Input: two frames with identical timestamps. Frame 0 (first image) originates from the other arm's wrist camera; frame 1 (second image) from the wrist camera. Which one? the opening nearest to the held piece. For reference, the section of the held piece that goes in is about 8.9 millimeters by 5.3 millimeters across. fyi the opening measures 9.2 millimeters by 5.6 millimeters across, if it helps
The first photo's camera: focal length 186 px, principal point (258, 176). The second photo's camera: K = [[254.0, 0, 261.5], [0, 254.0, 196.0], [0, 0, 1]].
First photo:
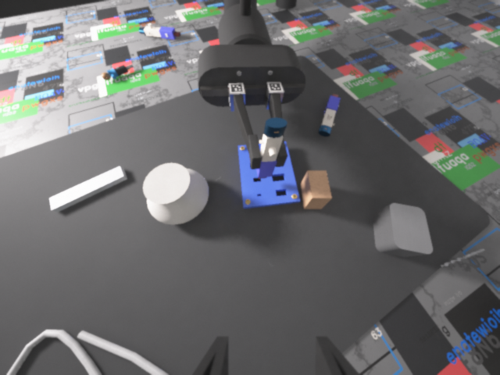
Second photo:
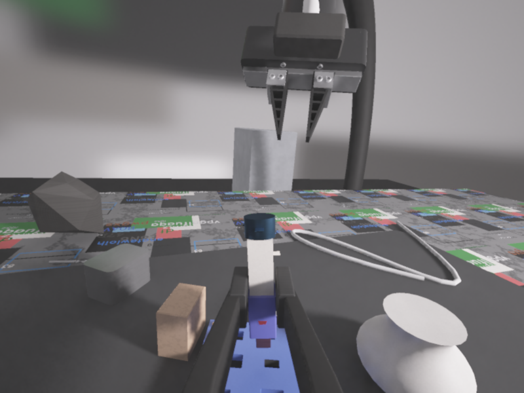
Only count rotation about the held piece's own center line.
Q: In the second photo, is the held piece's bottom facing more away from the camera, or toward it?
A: away
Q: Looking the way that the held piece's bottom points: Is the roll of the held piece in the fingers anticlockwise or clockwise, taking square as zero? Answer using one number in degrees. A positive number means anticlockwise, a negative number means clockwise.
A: 0.0
